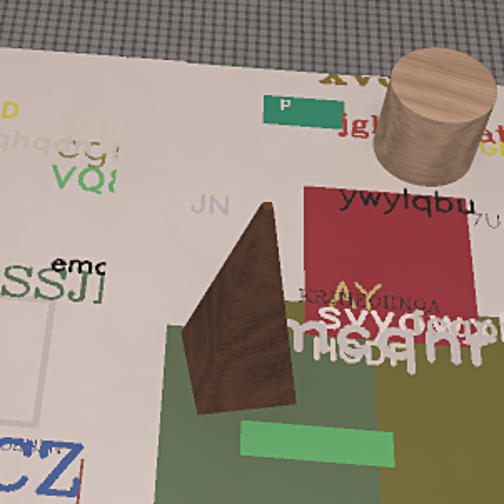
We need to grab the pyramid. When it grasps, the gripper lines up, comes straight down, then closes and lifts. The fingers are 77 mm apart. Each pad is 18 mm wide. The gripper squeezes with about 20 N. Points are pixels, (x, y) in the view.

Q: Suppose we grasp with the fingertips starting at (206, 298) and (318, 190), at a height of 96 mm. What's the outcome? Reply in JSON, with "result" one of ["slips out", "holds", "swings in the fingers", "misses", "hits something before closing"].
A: {"result": "holds"}
